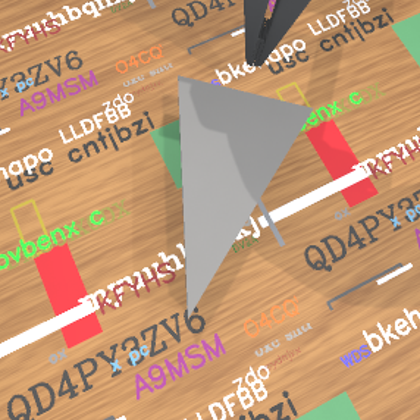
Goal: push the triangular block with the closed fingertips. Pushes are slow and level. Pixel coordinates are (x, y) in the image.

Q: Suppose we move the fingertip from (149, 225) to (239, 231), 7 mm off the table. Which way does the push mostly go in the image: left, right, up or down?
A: right

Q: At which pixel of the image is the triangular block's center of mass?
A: (223, 173)

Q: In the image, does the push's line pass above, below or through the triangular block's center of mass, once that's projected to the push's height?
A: Below it

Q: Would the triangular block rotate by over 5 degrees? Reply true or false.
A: true
